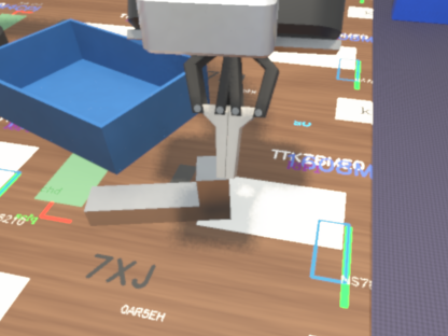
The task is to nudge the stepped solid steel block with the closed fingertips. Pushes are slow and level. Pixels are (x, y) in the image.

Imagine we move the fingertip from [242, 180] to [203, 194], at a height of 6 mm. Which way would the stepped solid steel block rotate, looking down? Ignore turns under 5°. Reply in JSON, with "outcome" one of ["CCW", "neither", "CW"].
{"outcome": "CW"}
